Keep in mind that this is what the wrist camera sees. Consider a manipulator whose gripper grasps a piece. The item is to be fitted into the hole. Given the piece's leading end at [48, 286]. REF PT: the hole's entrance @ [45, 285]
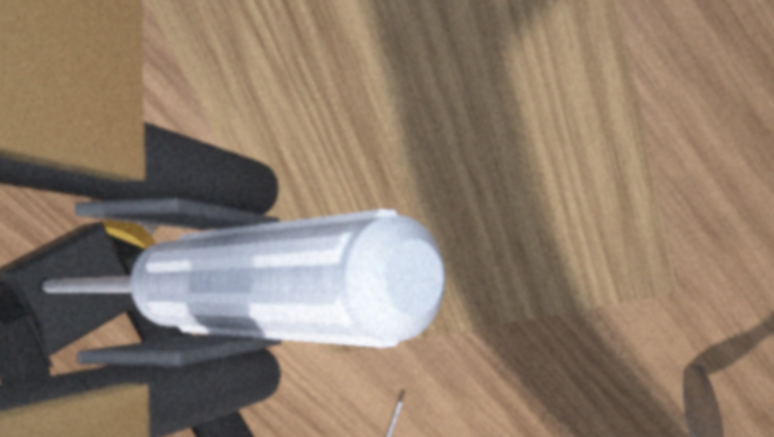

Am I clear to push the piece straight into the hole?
Not yet. Turn the piece 6° counterclockwise, as seen from its back end. Then slide it straight in.
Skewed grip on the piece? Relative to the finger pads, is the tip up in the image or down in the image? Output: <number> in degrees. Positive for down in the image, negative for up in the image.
0
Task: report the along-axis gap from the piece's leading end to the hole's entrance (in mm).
4 mm
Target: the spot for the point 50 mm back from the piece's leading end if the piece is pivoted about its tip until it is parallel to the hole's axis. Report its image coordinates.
[129, 284]
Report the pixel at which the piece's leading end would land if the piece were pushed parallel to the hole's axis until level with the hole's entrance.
[43, 286]
